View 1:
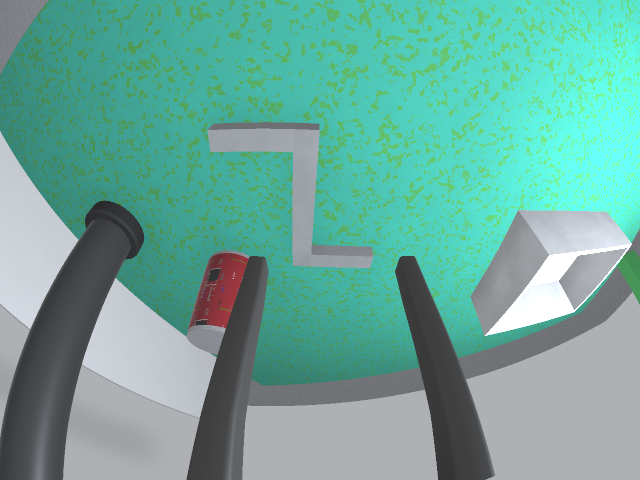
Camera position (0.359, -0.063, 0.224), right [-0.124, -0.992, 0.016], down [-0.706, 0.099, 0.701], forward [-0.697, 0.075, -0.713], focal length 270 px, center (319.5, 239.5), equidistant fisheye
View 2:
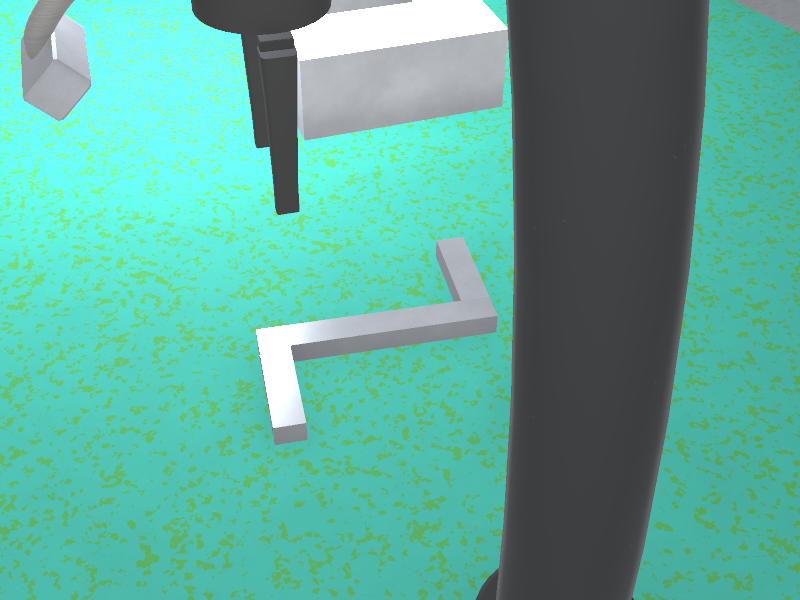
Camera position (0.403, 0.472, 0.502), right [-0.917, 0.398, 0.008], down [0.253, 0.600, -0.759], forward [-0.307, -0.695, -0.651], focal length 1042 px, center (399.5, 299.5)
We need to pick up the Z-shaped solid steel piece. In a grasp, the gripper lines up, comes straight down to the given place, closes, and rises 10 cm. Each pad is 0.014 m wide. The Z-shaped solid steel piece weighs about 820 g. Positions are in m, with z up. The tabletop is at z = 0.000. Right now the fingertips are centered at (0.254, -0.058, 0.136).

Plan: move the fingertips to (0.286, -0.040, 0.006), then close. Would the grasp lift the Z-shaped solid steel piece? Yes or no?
No

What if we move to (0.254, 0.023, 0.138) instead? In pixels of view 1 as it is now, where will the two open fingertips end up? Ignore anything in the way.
(144, 276) and (245, 281)

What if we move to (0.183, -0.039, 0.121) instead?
(270, 312) and (359, 311)
